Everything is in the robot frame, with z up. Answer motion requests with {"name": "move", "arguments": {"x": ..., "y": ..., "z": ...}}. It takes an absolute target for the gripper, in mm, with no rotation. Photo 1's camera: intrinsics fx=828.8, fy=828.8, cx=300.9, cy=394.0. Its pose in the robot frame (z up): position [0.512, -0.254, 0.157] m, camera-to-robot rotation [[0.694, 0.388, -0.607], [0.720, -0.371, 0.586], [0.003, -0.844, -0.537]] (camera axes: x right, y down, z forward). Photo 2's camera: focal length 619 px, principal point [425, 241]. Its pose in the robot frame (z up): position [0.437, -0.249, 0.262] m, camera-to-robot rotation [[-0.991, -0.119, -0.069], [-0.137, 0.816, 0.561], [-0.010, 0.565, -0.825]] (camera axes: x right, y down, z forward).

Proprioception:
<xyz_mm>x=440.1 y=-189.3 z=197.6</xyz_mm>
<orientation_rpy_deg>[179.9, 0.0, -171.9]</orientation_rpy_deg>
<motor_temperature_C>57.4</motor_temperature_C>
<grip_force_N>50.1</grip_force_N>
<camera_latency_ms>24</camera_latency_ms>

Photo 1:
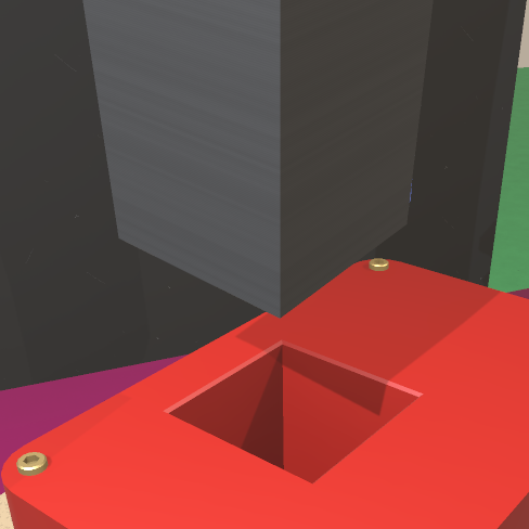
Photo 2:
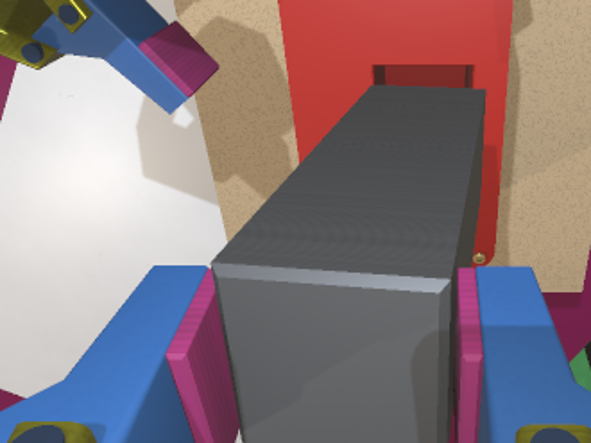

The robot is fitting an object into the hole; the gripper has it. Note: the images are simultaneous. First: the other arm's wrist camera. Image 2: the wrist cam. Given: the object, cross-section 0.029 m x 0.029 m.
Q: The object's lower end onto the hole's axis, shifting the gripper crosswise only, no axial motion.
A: {"name": "move", "arguments": {"x": 441.1, "y": -184.4, "z": 197.6}}
